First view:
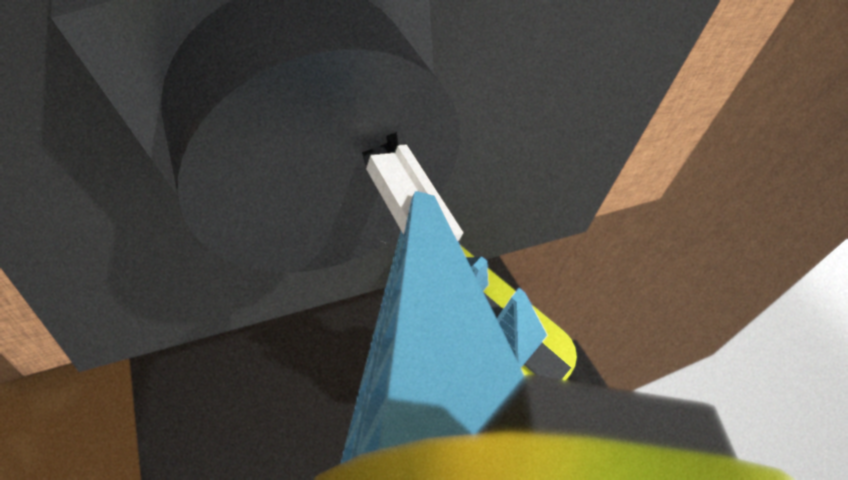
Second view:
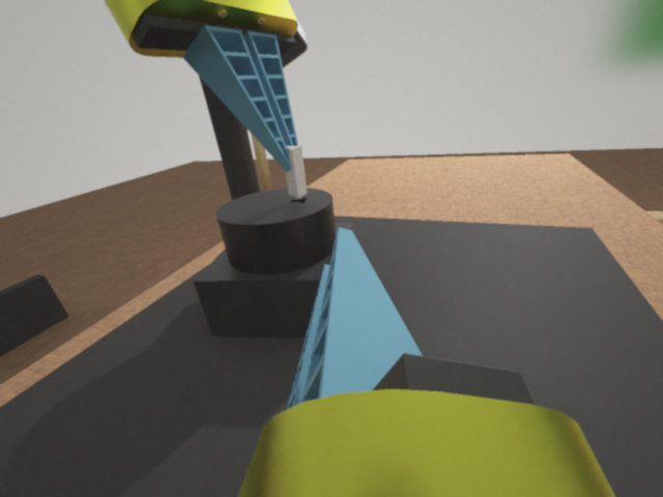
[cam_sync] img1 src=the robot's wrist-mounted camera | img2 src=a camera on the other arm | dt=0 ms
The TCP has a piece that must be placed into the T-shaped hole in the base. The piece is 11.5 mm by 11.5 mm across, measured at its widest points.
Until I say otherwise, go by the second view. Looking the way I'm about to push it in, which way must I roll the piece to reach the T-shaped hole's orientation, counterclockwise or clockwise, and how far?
Counterclockwise, 23°.
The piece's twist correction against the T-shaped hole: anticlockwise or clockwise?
The twist correction is anticlockwise.
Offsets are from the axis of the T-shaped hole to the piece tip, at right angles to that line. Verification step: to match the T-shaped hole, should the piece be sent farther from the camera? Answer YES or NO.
NO
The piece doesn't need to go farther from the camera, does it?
No, it doesn't.
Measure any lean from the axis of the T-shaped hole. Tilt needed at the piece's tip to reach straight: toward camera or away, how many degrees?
Toward, 5°
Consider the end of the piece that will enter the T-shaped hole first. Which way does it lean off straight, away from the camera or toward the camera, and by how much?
Away from the camera, 5°
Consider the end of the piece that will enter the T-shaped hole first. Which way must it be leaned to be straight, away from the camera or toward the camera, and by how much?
Toward the camera, 5°
